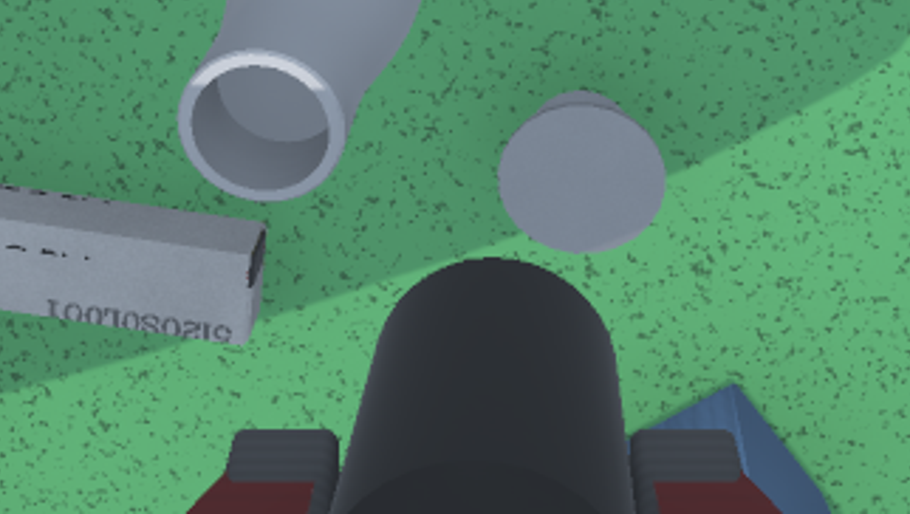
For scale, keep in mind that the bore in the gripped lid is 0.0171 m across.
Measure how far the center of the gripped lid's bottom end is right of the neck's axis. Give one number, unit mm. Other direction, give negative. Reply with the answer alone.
25.2

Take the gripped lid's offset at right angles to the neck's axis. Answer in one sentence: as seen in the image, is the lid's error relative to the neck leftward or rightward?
Its error is rightward.

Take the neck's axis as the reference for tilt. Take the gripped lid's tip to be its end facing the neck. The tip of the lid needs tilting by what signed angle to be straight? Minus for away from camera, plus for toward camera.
+11.7°

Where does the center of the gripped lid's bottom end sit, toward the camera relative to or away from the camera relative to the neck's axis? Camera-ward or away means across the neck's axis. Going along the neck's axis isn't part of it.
away

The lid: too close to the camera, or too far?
Too far

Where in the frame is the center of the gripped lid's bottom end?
(495, 374)

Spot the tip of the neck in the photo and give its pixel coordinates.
(260, 129)

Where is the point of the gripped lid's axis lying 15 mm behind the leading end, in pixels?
(487, 480)

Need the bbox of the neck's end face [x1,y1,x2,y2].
[176, 51, 344, 203]

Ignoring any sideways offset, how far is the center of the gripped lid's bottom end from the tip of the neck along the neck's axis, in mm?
11.1 mm

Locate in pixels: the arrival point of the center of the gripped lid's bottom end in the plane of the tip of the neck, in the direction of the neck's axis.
(501, 291)

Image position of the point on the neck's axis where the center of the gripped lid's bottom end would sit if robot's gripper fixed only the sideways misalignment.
(227, 197)
